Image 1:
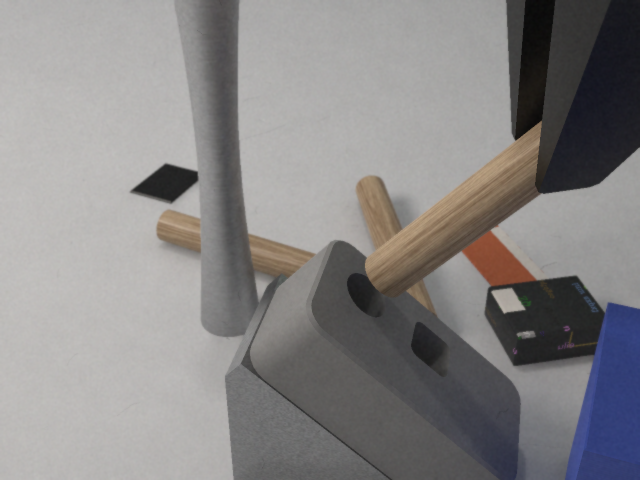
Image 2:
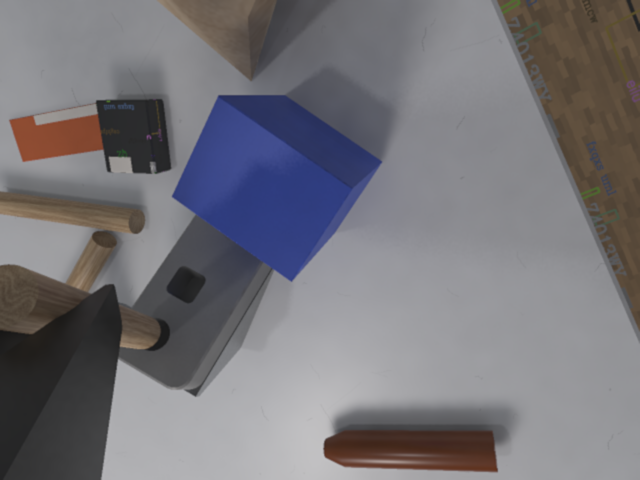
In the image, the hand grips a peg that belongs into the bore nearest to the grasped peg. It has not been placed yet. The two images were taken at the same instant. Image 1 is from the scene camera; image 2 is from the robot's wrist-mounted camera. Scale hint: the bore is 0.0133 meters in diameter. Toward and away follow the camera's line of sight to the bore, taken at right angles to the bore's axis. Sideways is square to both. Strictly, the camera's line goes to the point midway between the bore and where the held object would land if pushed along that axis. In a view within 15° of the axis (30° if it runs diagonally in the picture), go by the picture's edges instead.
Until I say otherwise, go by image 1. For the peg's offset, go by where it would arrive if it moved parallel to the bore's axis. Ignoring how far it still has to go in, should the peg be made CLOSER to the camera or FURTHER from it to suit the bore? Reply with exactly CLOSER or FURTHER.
CLOSER
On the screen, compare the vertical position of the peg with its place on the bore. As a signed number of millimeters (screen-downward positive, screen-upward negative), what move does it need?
+1 mm
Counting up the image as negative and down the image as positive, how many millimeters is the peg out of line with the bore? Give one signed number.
-1 mm
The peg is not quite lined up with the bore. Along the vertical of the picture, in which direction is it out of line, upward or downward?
Upward
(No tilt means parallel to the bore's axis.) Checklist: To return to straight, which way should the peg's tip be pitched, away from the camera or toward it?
The tip should be pitched 3° toward the camera.
